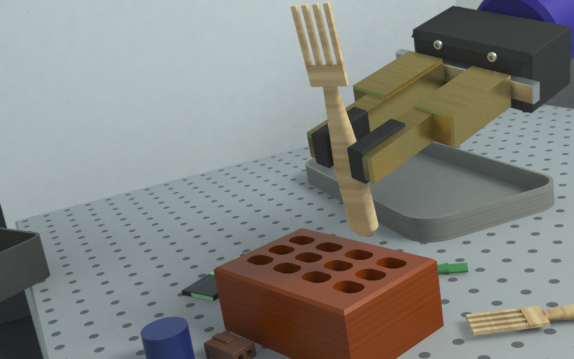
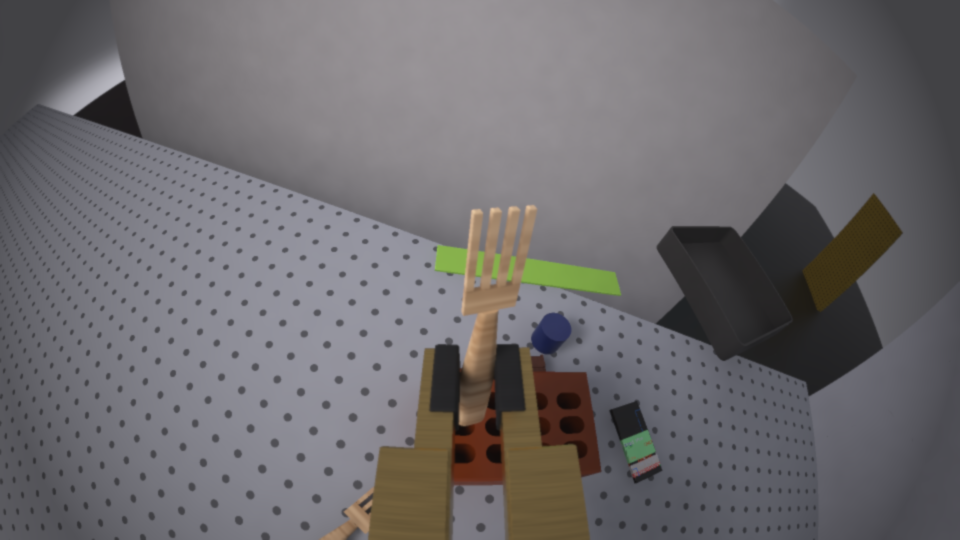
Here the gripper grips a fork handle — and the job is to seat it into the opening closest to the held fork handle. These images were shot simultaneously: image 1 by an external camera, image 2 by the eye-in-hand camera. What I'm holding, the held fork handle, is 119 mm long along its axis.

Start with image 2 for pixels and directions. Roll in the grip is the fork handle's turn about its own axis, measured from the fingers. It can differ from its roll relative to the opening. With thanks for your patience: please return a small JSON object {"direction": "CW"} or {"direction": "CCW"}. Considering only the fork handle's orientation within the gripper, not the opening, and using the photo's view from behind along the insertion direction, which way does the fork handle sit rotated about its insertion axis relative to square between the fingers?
{"direction": "CCW"}
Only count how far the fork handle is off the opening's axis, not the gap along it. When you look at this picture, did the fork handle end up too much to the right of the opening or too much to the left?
right
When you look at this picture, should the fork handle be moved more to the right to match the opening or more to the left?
left
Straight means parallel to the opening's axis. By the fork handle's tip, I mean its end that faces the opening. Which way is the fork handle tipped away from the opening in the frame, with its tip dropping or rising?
dropping
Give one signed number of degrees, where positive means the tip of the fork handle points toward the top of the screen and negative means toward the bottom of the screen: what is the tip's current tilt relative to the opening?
-12.4
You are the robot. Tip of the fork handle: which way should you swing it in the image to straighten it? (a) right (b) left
b
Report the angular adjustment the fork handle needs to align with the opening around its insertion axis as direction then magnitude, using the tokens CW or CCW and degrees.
CW 15.9
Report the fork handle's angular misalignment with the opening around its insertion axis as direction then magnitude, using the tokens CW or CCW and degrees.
CCW 15.9
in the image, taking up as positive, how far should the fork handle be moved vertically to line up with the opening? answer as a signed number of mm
+1.8 mm
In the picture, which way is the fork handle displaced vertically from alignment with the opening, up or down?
Down
